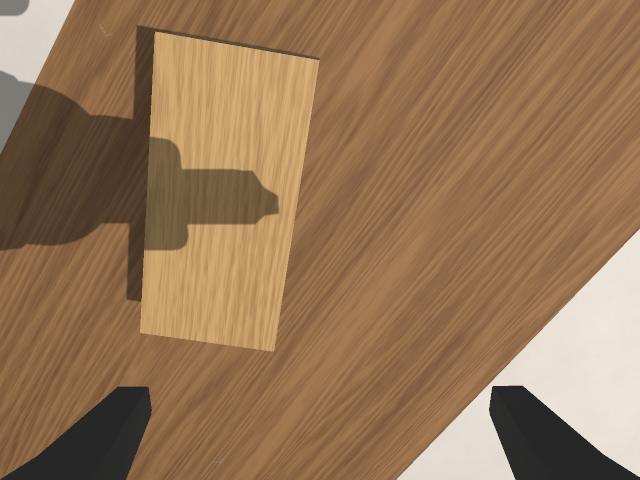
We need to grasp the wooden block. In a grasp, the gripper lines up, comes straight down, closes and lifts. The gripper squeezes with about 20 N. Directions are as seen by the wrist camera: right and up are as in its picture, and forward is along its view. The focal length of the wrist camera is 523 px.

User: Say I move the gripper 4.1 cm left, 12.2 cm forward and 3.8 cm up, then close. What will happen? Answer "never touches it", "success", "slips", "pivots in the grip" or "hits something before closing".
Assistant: success
